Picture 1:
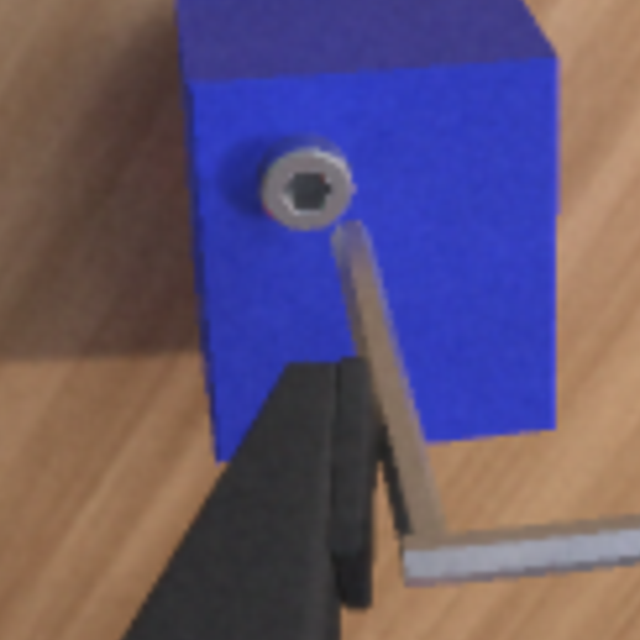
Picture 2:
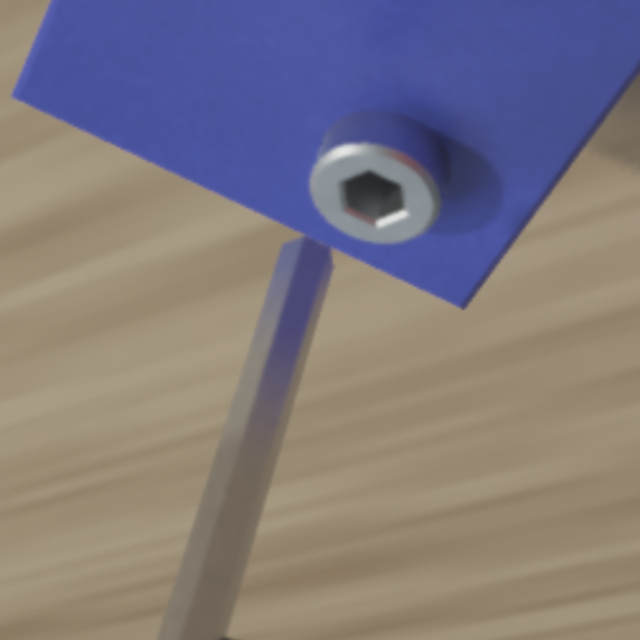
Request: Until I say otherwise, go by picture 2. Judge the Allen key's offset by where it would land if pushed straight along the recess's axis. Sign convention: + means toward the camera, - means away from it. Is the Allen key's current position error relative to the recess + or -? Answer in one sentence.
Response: The error is +.
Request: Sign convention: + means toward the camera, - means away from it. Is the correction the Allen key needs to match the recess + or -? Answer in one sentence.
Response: The correction is -.
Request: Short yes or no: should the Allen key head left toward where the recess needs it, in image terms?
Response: No
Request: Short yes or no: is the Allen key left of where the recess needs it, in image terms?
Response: Yes
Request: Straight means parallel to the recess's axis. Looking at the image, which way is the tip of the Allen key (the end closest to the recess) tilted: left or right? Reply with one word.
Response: left
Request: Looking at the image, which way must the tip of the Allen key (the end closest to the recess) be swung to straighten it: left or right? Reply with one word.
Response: right
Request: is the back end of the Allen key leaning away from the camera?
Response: yes
